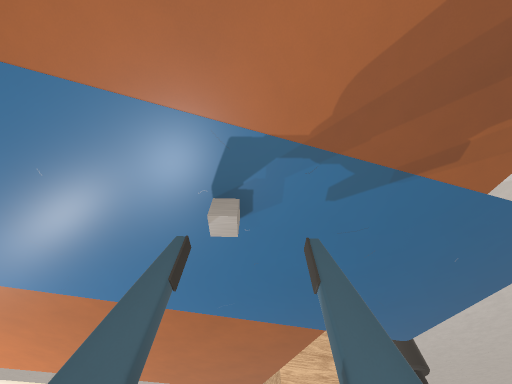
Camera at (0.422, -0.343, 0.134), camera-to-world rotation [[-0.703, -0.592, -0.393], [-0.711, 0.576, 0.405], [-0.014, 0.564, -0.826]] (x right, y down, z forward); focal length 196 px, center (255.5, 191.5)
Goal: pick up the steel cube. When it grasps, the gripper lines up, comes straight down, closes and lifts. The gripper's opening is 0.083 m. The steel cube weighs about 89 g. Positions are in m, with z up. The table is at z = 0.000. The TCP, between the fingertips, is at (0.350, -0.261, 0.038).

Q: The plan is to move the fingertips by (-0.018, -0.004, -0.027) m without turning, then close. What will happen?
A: A finger hits the steel cube on the way in.

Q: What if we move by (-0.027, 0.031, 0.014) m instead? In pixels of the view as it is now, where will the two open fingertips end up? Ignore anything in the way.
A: (190, 290) and (296, 292)

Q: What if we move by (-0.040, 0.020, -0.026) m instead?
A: (220, 250) and (307, 252)

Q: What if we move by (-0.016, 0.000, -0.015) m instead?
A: (211, 237) and (313, 239)

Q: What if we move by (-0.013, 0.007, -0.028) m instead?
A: (206, 228) and (301, 229)

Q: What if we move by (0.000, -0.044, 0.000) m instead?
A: (229, 208) and (361, 210)

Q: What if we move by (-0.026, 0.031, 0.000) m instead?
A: (194, 274) and (293, 275)

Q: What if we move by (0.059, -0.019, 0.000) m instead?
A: (122, 173) and (269, 175)

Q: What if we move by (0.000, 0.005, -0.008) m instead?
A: (189, 235) and (297, 237)
